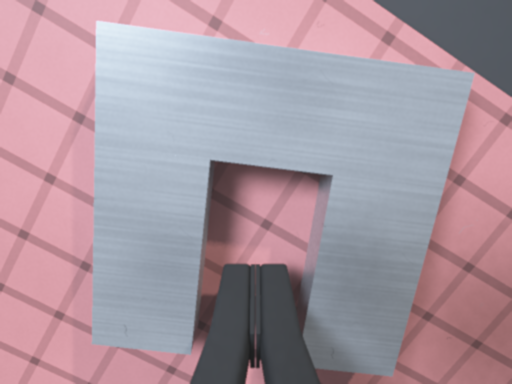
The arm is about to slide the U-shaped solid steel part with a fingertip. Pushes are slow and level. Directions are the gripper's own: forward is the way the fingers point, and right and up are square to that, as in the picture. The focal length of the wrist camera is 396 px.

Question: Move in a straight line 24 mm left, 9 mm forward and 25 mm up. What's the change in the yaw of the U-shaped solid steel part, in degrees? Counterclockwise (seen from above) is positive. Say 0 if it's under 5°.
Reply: -23

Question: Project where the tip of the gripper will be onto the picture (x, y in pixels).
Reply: (173, 197)

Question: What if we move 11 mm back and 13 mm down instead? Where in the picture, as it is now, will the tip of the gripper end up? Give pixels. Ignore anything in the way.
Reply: (255, 340)

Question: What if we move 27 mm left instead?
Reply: (168, 281)
